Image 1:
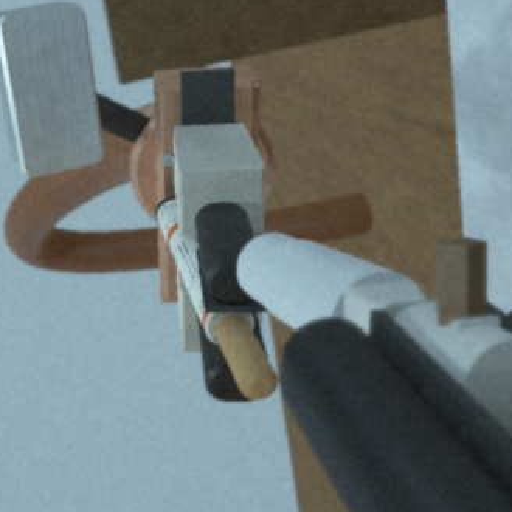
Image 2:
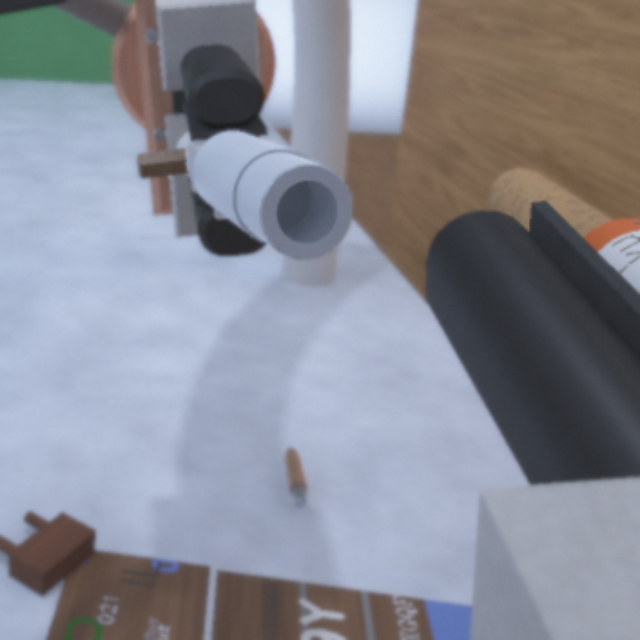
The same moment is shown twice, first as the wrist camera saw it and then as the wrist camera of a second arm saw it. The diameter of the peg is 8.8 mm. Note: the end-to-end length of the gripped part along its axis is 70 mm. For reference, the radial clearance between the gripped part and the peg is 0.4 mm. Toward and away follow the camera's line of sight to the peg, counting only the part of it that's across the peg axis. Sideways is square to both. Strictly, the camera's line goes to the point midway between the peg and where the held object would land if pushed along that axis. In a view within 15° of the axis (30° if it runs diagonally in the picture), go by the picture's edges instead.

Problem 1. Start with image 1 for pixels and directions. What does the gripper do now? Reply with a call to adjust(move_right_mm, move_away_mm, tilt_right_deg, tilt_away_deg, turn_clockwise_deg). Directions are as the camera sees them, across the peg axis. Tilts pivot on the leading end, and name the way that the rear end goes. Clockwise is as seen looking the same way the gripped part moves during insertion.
adjust(-14.8, 26.0, -11, 7, 0)
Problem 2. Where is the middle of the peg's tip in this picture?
(261, 387)
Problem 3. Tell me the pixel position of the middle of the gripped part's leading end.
(270, 267)
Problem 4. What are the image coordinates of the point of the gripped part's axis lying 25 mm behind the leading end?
(327, 295)
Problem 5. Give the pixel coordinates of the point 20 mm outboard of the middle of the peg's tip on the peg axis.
(288, 442)
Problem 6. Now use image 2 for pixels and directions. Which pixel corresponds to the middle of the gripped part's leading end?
(307, 212)
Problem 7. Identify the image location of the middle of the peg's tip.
(513, 193)
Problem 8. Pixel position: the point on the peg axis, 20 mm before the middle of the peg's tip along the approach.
(465, 158)
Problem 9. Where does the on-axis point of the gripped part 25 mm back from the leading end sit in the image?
(258, 185)
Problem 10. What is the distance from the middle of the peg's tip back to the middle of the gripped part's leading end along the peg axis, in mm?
1.7
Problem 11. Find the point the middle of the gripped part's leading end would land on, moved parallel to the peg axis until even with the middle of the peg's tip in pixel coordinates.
(309, 215)
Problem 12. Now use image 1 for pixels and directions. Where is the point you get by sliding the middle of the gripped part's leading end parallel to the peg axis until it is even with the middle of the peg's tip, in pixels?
(268, 264)
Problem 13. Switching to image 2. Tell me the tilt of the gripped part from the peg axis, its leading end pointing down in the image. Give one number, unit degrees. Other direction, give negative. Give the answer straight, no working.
-7
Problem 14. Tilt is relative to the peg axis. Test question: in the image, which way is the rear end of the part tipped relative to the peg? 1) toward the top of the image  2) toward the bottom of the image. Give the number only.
2
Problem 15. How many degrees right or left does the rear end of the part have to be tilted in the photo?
10° right.
